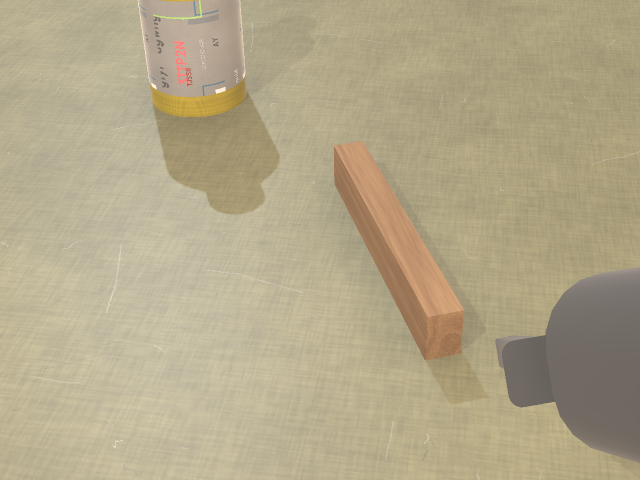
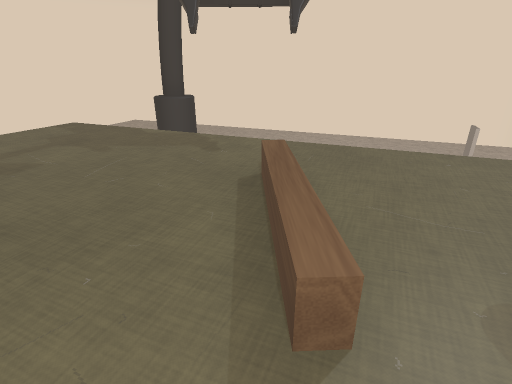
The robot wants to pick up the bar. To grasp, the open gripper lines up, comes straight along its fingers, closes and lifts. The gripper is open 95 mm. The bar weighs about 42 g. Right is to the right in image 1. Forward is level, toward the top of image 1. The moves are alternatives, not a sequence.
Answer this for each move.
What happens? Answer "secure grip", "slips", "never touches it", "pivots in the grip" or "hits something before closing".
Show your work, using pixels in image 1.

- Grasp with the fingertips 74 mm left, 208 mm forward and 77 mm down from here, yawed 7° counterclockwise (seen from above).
Open fingertips: (292, 195) and (459, 160)
Their height above the table: 33 mm
Way in: clear.
Between the pads: nothing. They close 5 mm to the side of it.
Answer: never touches it

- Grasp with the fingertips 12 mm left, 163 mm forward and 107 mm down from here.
Open fingertips: (415, 287) and (592, 260)
Their height above the table: 3 mm
Way in: a finger hits the bar at (437, 293).
Answer: hits something before closing

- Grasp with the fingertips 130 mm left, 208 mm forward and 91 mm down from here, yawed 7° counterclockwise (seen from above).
Open fingertips: (187, 219) and (357, 183)
Their height above the table: 20 mm
Way in: a finger hits the bar at (366, 186).
Answer: hits something before closing

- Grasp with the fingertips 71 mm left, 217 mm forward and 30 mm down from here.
Open fingertips: (293, 99) and (475, 77)
Their height above the table: 81 mm
Way in: clear.
Between the pads: nothing. They close 67 mm to the side of it.
Answer: never touches it

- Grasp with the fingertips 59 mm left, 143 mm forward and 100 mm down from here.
Open fingertips: (318, 305) and (507, 275)
Their height above the table: 10 mm
Way in: clear.
The fingers overlap it by 30 mm from their tips.
Width at the pads: 17 mm
Once gripped, the pads press on it head-on.
Weight: about 42 g
Center of mass: (390, 238)
The pads can hold that.
Answer: secure grip

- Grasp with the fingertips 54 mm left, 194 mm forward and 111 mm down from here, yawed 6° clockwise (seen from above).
Open fingertips: (327, 252) and (502, 237)
Their height above the table: 0 mm
Way in: a finger hits the table at (506, 243).
Answer: hits something before closing
